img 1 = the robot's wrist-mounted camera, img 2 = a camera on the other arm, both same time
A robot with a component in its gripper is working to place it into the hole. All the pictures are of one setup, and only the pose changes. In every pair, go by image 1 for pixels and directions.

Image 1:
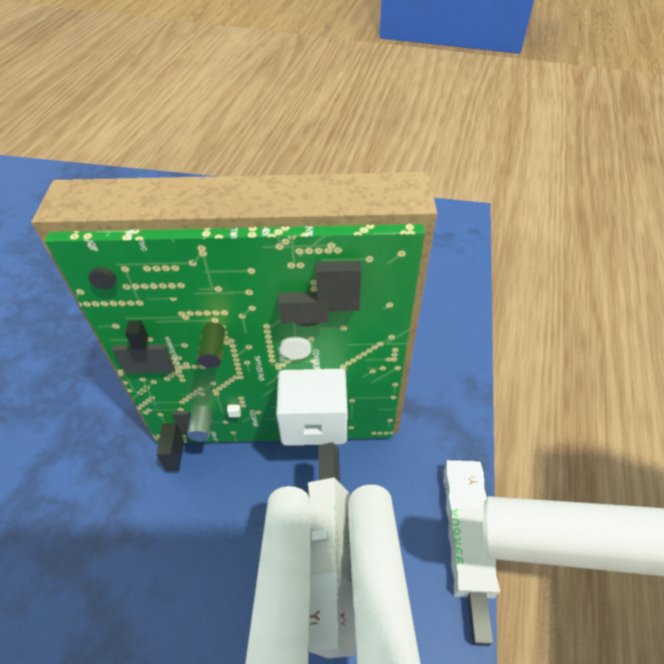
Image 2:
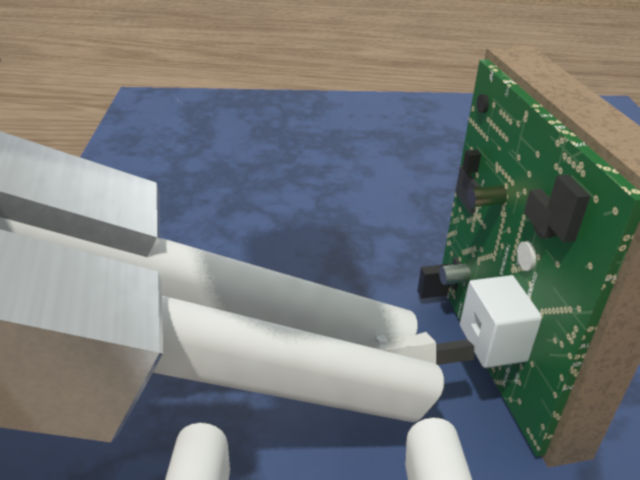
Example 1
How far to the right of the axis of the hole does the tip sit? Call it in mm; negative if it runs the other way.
4
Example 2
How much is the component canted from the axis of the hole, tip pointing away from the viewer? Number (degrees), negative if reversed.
0
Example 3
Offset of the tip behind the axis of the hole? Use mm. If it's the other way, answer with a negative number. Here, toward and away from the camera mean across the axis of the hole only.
4
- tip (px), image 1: (328, 446)
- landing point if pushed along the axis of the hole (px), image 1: (328, 438)

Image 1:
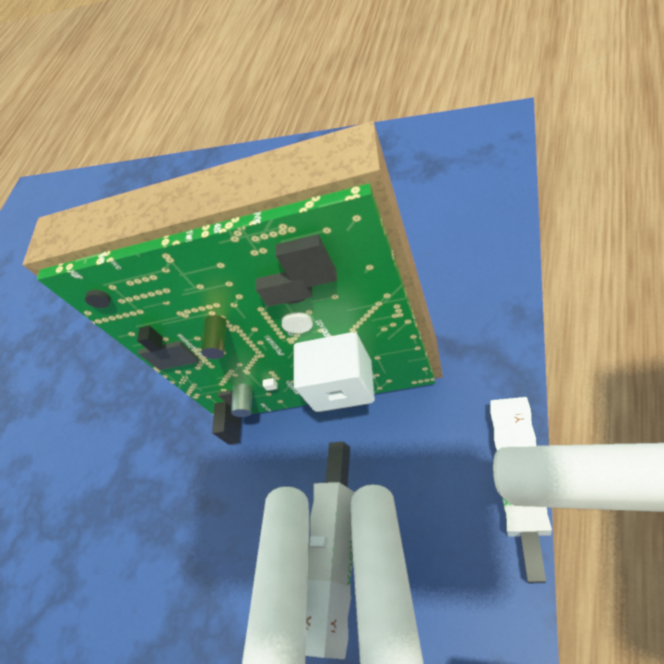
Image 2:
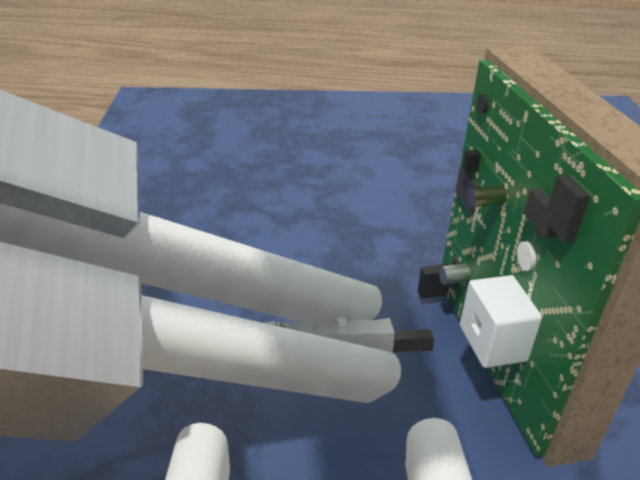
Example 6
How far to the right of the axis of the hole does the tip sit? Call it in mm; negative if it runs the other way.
0
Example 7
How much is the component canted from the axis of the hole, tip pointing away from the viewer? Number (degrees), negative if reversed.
-1
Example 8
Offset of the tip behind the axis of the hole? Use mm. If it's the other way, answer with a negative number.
4
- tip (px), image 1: (339, 444)
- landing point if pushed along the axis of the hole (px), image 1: (337, 402)

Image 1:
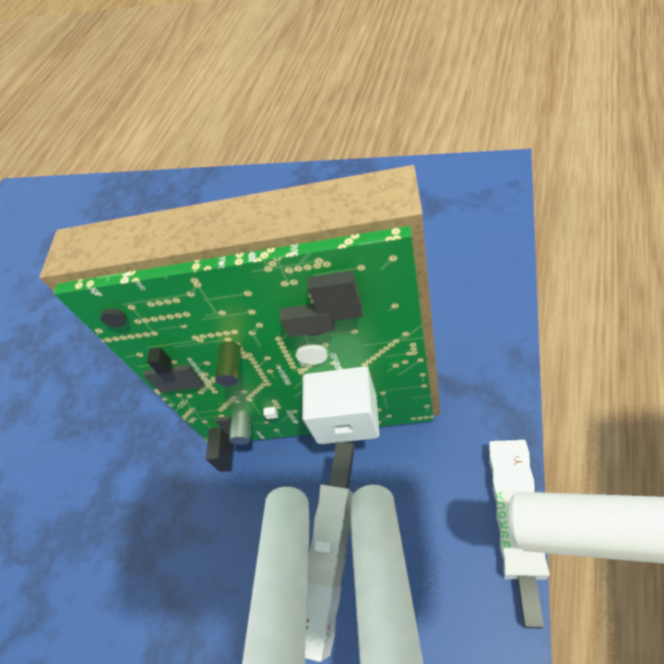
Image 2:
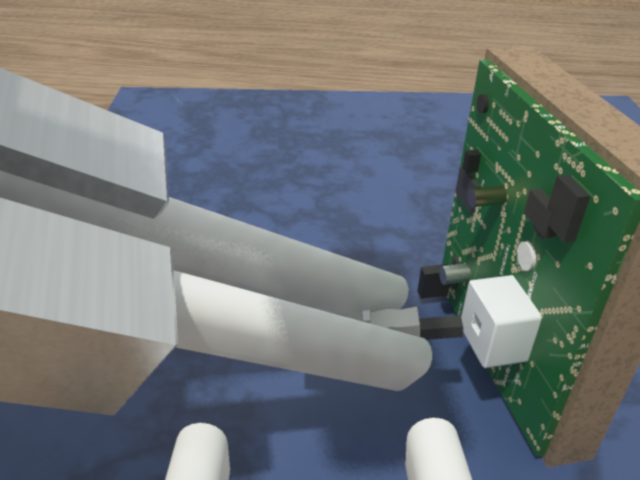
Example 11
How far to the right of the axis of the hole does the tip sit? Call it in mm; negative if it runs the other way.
1
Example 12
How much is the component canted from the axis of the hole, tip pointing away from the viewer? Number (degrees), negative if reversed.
-11
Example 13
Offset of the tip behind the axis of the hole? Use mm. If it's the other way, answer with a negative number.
-1
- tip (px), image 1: (346, 444)
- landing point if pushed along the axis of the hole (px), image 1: (345, 426)

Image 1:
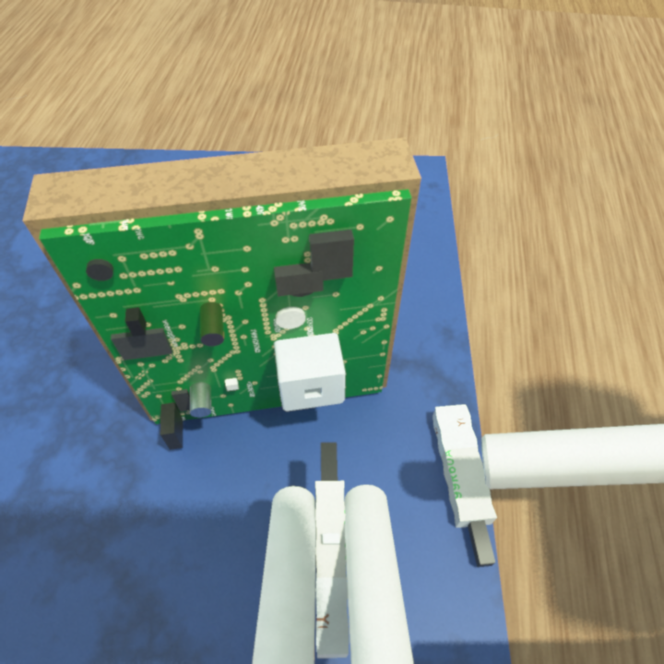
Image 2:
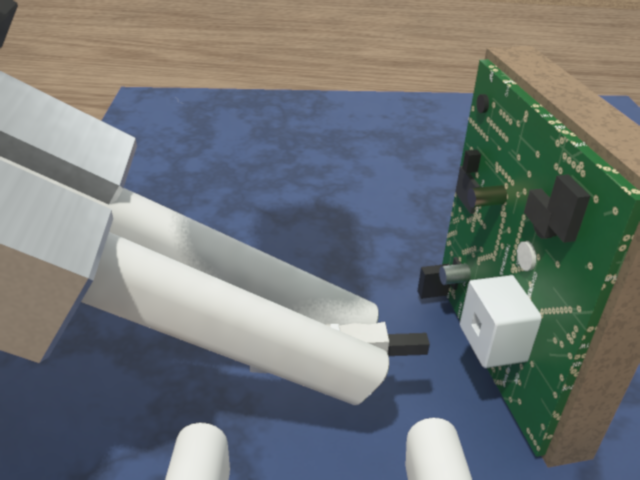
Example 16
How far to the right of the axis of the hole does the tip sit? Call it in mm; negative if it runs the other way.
2
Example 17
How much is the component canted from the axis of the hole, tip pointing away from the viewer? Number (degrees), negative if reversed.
0
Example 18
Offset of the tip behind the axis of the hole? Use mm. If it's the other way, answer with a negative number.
3
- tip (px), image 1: (328, 445)
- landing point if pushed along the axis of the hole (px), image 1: (320, 396)

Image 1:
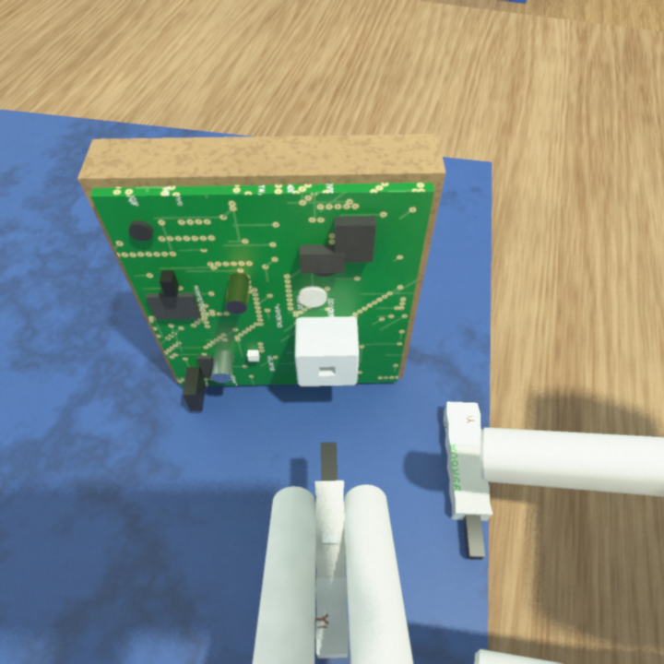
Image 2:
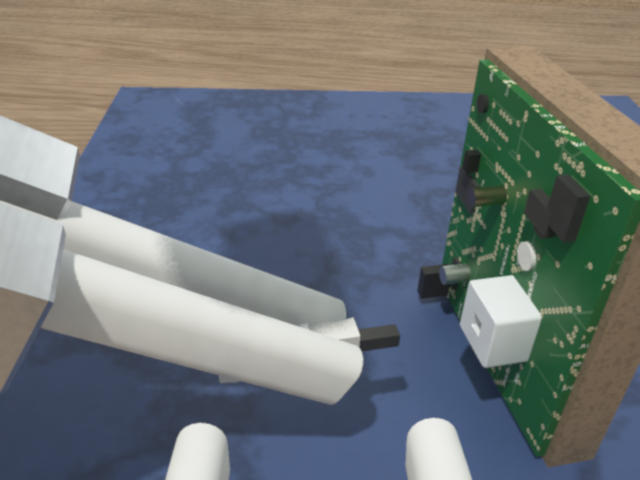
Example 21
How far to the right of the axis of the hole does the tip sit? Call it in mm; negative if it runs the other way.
0
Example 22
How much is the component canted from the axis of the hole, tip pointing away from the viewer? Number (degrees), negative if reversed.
0
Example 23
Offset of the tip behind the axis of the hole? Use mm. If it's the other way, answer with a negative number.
0
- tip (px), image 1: (328, 445)
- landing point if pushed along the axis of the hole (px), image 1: (327, 371)

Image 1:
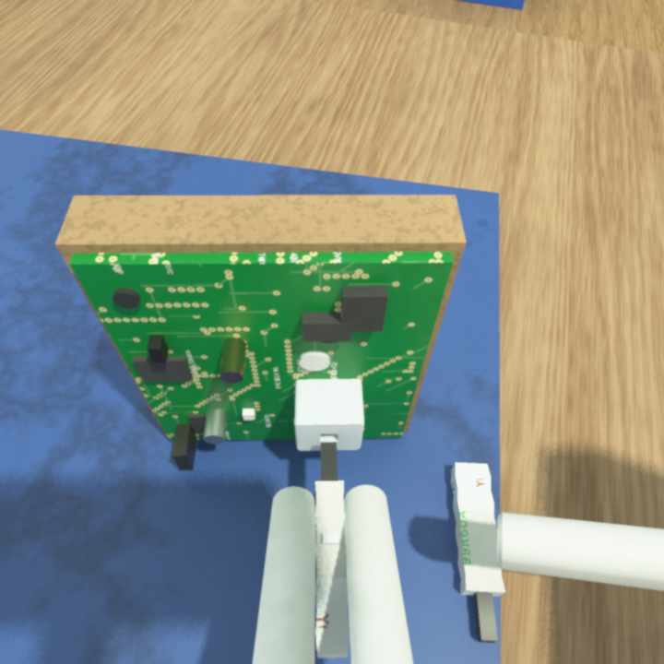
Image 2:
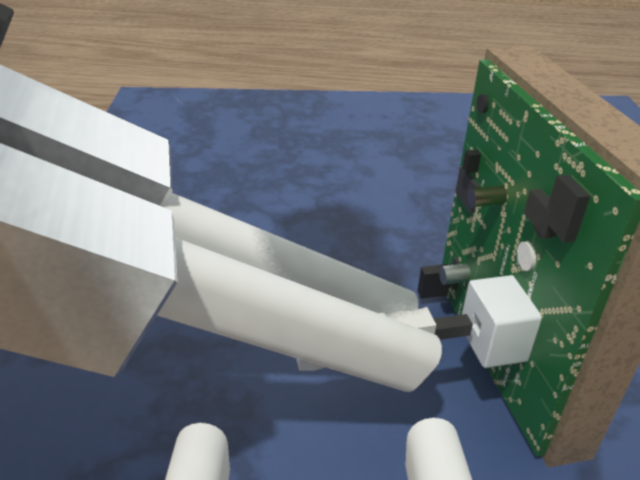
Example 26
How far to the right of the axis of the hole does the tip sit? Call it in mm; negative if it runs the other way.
0
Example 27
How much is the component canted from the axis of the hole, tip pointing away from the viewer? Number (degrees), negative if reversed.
0
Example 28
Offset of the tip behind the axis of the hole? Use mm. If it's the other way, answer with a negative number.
0
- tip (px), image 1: (328, 445)
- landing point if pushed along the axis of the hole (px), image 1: (328, 437)
